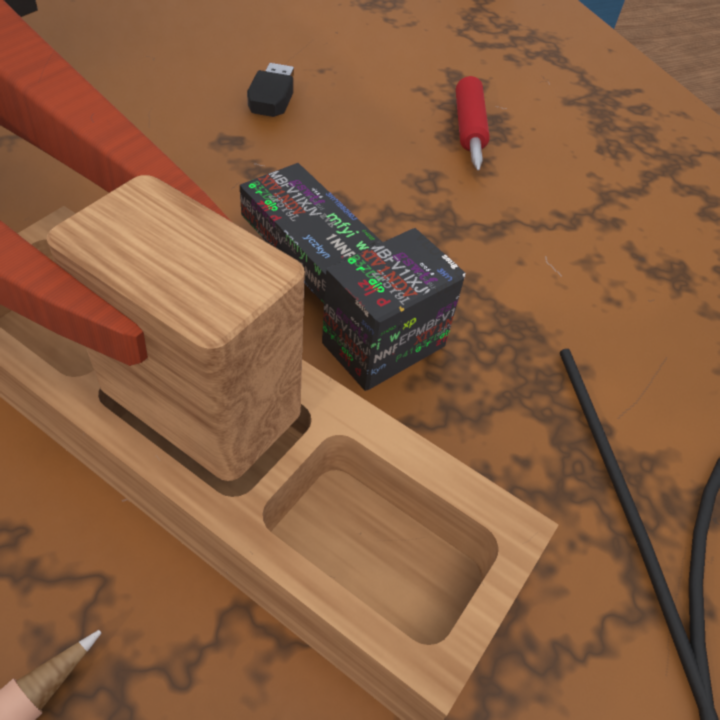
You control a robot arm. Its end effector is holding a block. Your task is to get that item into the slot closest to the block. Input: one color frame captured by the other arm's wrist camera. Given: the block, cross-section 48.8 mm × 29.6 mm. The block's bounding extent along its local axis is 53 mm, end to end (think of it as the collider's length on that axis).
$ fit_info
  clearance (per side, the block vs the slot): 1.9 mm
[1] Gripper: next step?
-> It's lined up and straight, so guide it straight in.
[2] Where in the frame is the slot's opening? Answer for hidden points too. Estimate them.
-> (205, 405)
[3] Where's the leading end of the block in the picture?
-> (200, 398)
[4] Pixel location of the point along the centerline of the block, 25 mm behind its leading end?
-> (190, 338)
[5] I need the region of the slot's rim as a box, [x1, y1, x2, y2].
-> [88, 321, 320, 506]
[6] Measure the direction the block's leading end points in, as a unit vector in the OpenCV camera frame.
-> [-0.08, 0.62, 0.78]
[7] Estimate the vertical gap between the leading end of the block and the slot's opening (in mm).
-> 2 mm
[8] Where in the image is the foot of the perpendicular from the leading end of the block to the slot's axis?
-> (204, 400)
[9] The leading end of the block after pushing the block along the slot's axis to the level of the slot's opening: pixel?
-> (201, 402)
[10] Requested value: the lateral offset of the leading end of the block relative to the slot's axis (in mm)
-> 1 mm
